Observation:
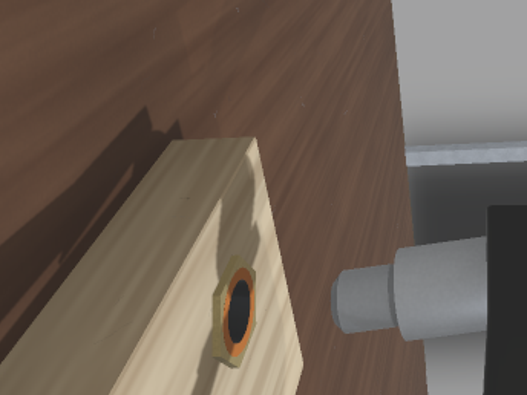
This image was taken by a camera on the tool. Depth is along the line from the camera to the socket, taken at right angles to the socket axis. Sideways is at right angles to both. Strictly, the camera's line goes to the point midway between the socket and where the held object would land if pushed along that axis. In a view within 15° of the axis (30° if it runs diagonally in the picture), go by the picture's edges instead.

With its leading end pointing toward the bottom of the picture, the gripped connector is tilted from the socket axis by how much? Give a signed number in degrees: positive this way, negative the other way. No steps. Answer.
+5
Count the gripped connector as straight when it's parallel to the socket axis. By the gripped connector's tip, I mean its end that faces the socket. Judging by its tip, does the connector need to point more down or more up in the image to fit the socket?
up
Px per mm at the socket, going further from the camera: 1.7
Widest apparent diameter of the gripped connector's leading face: 44 px
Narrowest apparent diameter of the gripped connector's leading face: 12 px
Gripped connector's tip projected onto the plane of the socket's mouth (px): (233, 307)
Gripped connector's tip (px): (336, 302)
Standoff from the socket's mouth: 21.5 mm
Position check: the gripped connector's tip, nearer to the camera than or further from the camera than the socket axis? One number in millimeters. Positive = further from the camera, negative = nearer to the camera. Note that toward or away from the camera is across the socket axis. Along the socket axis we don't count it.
-3.7
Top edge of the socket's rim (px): (242, 279)
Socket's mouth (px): (239, 311)
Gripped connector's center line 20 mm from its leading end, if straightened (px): (433, 298)
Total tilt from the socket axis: 6°
